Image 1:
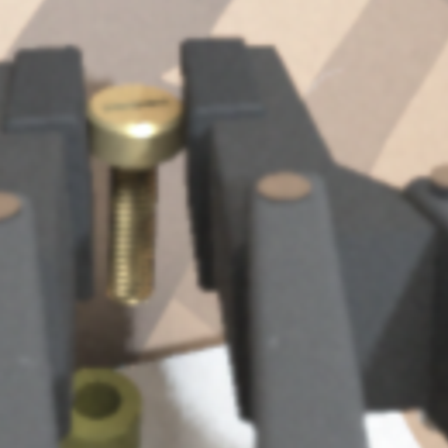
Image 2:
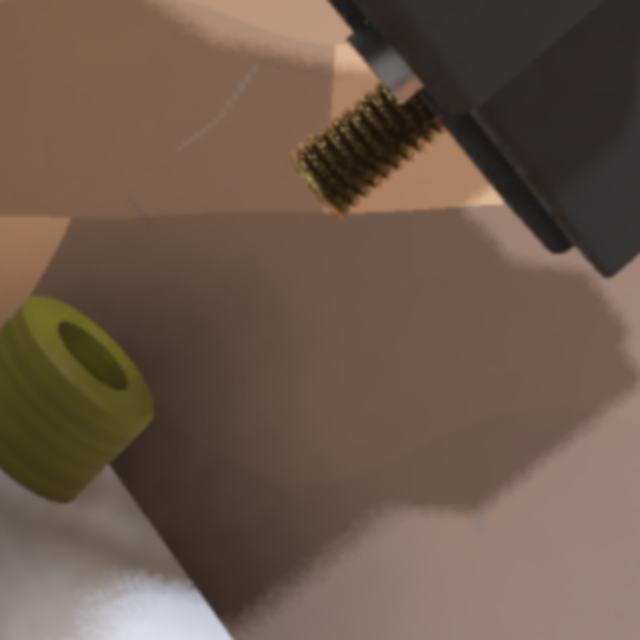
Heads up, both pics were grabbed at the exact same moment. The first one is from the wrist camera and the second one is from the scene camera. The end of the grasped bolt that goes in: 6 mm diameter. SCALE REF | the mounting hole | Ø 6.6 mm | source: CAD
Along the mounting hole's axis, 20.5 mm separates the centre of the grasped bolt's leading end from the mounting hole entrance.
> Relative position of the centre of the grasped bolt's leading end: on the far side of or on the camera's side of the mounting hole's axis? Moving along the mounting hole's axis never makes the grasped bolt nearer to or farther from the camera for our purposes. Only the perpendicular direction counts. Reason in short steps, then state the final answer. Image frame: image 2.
Image 2: tip at (315, 187), mounting hole at (92, 356)
Image 1: tip at (130, 290), mounting hole at (97, 400)
Let g be the gap along the axis, d the offset away from image 2's camera, and s the offset to the right in image 2
s ≈ 2.8 mm
In image 2 it looks 18.6 mm out along the axis: 0.95 g + 0.31 d = 18.6
In image 1 it looks 4.0 mm across the axis (right is positive): -0.68 d + 0.73 s = 4.0
Solving: g = 20.5 mm, d = -2.9 mm
Answer: Camera's side
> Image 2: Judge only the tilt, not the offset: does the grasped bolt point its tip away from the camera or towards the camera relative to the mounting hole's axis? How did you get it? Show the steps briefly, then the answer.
Tip at (315, 187)
10 mm back along its center line: (428, 93)
If it were straight, that would be at (416, 83)
The difference has a component of 2.8 px away from the camera
At about 2.65 px/mm, that's 2.8 / 2.65 = 1.1 mm
Its rear end leans asin(1.1 / 10) = 6° that way, so its tip points towards the camera
Answer: Towards
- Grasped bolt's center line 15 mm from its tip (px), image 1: (133, 186)
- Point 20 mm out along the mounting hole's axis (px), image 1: (97, 293)
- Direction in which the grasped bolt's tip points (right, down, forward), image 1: [-0.06, 0.88, 0.48]
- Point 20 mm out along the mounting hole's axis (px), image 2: (287, 156)
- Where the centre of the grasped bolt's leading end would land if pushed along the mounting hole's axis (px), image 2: (112, 393)
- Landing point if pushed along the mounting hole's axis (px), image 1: (127, 401)
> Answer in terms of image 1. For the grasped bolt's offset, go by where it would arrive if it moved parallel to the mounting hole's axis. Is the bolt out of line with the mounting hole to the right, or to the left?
right
